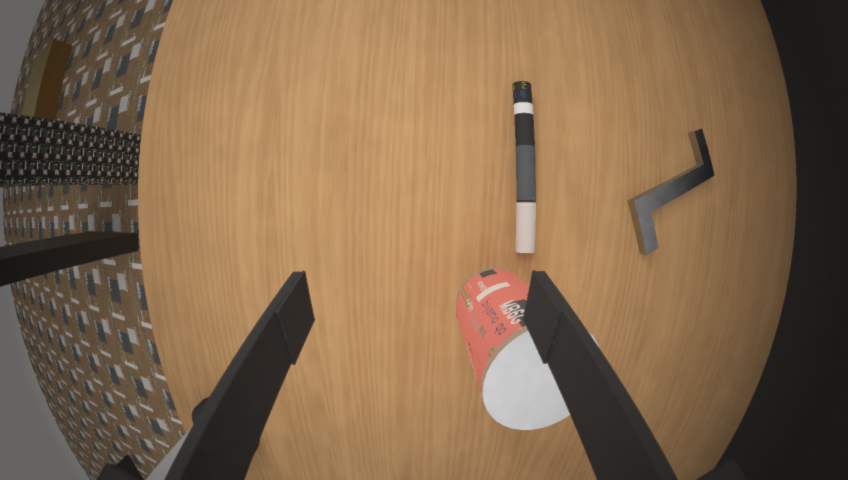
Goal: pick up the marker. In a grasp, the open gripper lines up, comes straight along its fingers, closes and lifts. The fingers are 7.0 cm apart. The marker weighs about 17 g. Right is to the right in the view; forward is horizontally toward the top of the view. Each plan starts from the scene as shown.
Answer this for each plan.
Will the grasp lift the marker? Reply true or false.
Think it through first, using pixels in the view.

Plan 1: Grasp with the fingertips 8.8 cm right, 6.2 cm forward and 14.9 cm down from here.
Open fingertips: (486, 161) and (565, 166)
Their height above the table: 0.6 cm
Way in: clear.
The fingers overlap it by 1.2 cm from their tips.
Width at the pads: 1.5 cm
Once gripped, the pads press on it head-on.
Weight: about 17 g
Center of mass: (525, 165)
The pads can hold that.
Answer: true

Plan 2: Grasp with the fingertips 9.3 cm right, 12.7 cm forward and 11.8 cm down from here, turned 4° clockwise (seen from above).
Open fingertips: (499, 67) and (583, 85)
Their height above the table: 3.7 cm
Way in: clear.
Between the pads: nothing. They close 1.9 cm short of it.
Answer: false
